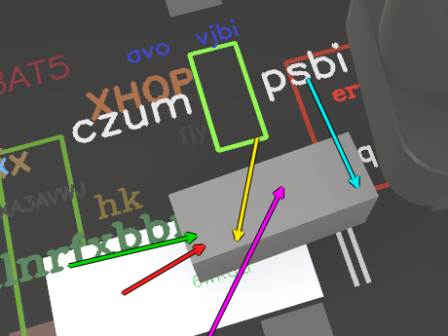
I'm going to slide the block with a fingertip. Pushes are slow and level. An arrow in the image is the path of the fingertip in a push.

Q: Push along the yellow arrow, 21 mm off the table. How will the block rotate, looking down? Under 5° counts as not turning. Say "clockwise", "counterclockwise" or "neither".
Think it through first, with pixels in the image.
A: The push goes from [257, 138] to [237, 239].
In the image, it goes mostly down.
The center of mass is at [272, 209].
The push's line passes left of the center of mass.
Pushing down, left of the center of mass, turns it counterclockwise.
Answer: counterclockwise
